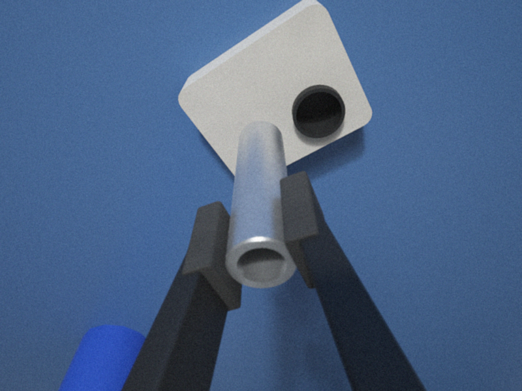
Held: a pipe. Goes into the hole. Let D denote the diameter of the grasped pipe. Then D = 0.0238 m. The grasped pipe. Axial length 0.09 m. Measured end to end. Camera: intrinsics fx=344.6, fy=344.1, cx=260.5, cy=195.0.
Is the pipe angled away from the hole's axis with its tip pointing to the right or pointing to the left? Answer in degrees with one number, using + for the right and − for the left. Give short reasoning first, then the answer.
Tip at (260, 141)
50 mm back along its center line: (261, 195)
If it were straight, that would be at (261, 195)
The difference has a component of 0.0 px to the left
At about 2.36 px/mm, that's 0.0 / 2.36 = 0.0 mm
Its back end leans asin(0.0 / 50) = 0° that way
Final answer: 0
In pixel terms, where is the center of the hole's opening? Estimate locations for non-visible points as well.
(318, 114)
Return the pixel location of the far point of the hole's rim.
(321, 134)
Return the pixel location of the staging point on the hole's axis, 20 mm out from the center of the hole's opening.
(324, 128)
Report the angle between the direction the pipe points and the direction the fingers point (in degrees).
0
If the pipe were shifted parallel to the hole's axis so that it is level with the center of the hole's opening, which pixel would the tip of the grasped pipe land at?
(260, 120)
